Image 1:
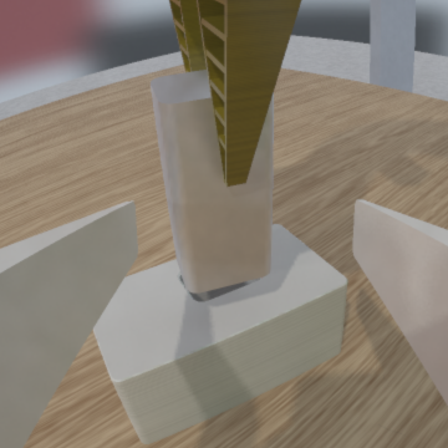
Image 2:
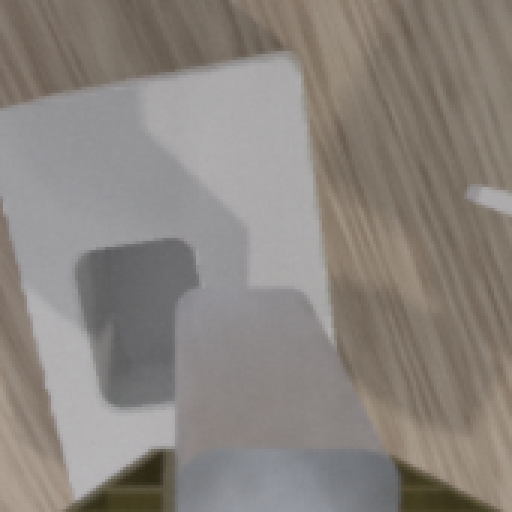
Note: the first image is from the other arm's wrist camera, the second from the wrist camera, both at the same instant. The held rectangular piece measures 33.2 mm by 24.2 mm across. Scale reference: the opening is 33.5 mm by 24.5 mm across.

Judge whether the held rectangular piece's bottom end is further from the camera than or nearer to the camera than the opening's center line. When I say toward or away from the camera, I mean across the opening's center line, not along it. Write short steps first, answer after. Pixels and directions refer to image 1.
Image 1: tip at (222, 263), opening at (220, 274)
Image 2: tip at (241, 378), opening at (145, 327)
Let g be the gap along the axis, d the offset away from image 1's camera, and s the offset to the right in image 1
s ≈ 1.6 mm
In image 1 it looks 4.1 mm out along the axis: 0.79 g + 0.61 d = 4.1
In image 2 it looks 19.6 mm across the axis (right is positive): -0.96 d - 0.29 s = 19.6
Solving: g = 21.3 mm, d = -20.9 mm
=> nearer
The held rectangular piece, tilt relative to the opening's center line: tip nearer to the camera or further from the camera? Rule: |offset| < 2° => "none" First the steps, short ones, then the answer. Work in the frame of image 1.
If it were straight, the held rectangular piece would be seen about 54° from end-on
It's seen about 47° from end-on
Its back end leans 54 - 47 = 7° nearer to the camera, so its tip points further from the camera
=> further
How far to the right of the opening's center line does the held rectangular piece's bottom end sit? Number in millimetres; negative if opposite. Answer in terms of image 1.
1.6
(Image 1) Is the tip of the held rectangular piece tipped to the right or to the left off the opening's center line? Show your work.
Tip at (222, 263)
50 mm back along its center line: (214, 147)
If it were straight, that would be at (208, 140)
The difference has a component of 5.1 px to the right
At about 3.11 px/mm, that's 5.1 / 3.11 = 1.6 mm
Its back end leans asin(1.6 / 50) = 2° that way, so its tip points to the left
=> left
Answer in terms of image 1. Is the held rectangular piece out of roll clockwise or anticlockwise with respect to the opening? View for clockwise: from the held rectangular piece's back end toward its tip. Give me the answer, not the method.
clockwise
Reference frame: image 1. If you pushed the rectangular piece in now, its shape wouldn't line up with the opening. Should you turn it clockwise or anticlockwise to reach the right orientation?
Turn it anticlockwise.
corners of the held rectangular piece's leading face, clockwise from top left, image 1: (174, 253), (253, 234), (274, 273), (188, 295)
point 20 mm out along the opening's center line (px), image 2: (128, 358)
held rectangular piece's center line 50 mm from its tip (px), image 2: (266, 499)
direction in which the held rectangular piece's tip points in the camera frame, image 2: [-0.01, -0.39, 0.92]
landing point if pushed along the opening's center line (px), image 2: (248, 343)
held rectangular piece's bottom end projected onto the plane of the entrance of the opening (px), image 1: (228, 304)
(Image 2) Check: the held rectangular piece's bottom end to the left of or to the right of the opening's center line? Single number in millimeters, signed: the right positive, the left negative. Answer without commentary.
20.6
